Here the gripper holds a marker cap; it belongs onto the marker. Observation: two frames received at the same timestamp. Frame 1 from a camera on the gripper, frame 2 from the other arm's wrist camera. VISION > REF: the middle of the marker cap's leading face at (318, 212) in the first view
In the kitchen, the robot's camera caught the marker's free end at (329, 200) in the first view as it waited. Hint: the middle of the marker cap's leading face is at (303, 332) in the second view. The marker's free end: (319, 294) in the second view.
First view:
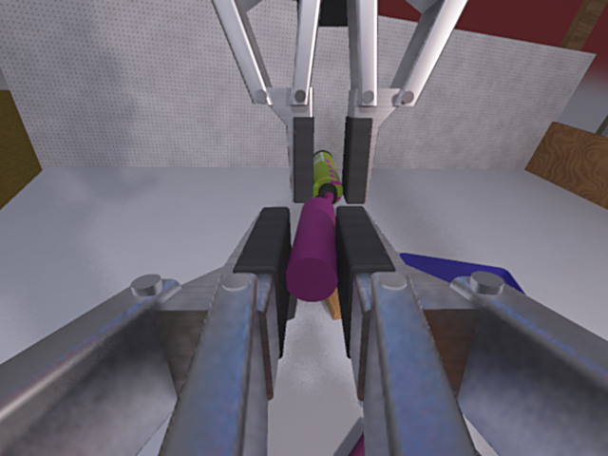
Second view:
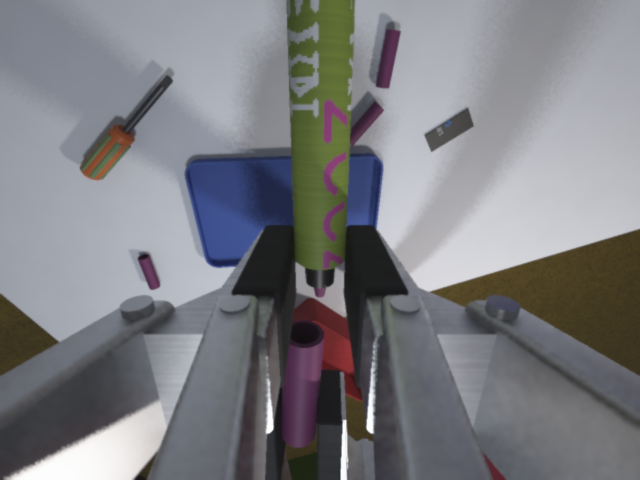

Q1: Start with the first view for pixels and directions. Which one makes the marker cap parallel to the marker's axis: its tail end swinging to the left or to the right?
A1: Right
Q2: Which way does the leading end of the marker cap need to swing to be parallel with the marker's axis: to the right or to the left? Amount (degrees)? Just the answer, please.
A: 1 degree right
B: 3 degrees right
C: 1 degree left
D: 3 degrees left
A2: D
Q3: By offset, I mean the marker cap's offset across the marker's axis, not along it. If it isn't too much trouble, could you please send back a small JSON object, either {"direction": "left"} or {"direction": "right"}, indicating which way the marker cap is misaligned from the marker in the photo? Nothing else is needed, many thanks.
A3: {"direction": "left"}
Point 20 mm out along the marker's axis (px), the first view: (332, 217)
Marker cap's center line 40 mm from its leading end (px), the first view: (312, 265)
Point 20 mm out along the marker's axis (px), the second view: (319, 345)
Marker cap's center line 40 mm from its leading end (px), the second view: (299, 416)
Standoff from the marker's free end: 14.8 mm
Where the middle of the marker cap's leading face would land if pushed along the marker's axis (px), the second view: (303, 294)
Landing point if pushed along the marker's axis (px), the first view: (317, 200)
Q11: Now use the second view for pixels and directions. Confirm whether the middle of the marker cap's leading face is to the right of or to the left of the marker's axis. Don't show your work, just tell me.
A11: Left
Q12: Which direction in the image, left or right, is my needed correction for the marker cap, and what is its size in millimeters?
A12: Right, 5.3 mm
